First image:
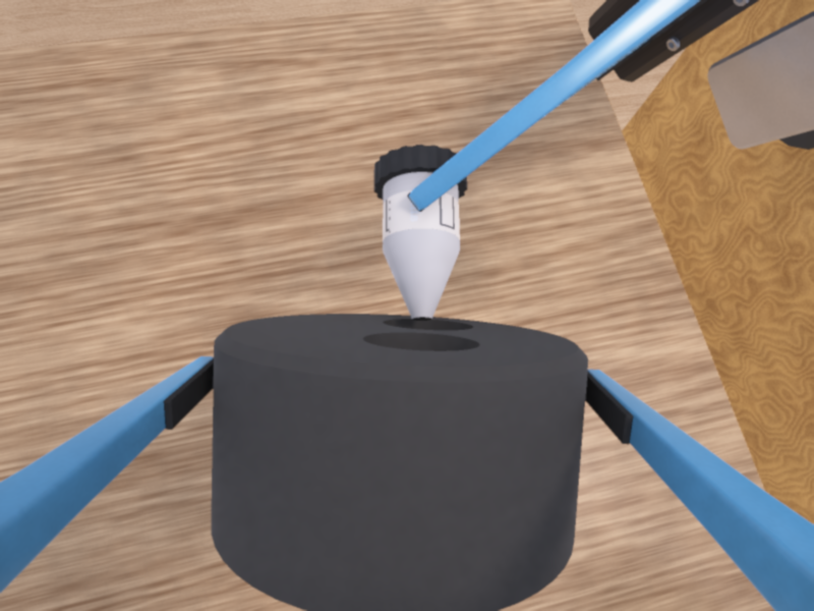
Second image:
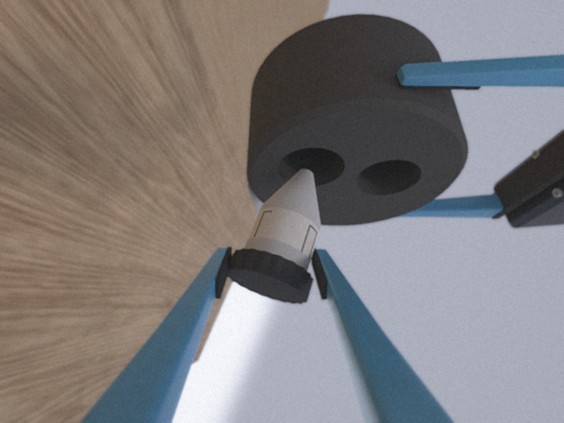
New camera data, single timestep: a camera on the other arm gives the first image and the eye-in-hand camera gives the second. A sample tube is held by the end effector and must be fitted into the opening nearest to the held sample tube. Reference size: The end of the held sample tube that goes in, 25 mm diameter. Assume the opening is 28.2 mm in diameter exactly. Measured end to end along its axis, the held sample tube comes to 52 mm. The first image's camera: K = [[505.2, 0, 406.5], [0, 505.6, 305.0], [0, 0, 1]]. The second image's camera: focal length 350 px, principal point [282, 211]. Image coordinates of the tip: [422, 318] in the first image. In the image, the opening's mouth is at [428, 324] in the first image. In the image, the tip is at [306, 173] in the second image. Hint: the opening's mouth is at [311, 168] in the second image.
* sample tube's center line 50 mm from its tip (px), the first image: [420, 173]
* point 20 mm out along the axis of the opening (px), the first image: [431, 259]
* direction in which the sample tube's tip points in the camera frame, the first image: [0.01, 0.97, -0.23]
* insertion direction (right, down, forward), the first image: [-0.05, 1.00, 0.08]
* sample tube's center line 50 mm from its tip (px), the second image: [267, 283]
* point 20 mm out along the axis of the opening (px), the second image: [313, 210]
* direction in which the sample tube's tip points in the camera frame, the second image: [0.31, -0.84, 0.44]
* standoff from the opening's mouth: 1.4 mm
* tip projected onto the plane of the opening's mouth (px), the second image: [306, 170]
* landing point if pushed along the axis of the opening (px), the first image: [421, 323]
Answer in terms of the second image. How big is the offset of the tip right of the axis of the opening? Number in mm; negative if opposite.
-2.2
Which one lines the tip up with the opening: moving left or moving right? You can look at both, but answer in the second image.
right
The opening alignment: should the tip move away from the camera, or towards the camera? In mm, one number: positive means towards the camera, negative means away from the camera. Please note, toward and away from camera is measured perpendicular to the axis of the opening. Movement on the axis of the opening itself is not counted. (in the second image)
1.4
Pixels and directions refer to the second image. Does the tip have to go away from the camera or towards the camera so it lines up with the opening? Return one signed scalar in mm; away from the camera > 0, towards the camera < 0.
-1.4
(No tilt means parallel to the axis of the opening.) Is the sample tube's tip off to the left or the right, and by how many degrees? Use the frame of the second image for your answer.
The right, 18°
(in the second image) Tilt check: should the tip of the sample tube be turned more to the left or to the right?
left
